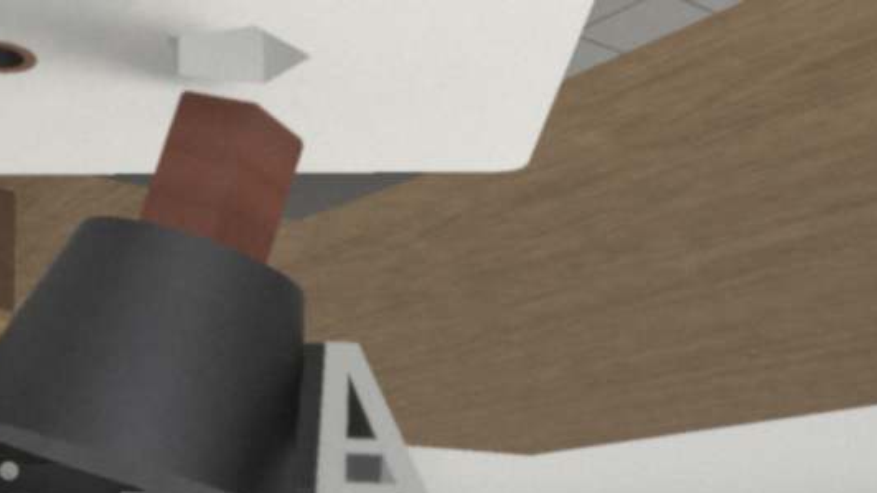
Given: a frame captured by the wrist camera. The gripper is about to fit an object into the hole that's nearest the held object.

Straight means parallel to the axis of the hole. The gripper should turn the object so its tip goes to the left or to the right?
So the tip goes to the left.
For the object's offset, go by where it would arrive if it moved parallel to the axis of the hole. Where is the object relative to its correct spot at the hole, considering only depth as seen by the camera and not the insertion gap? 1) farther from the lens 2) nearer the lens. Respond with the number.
1
